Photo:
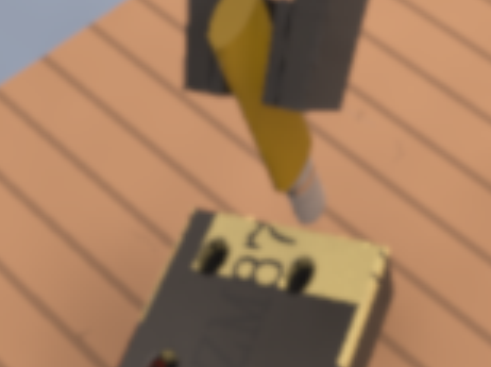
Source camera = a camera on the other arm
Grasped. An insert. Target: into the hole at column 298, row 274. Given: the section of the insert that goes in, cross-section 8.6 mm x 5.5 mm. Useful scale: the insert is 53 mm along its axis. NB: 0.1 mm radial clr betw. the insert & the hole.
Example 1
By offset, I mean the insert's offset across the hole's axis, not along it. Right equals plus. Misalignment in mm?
5.3 mm
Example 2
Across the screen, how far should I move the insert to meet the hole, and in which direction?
5.3 mm to the left
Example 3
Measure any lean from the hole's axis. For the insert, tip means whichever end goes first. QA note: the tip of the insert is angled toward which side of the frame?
Right
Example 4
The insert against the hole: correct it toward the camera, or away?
toward the camera
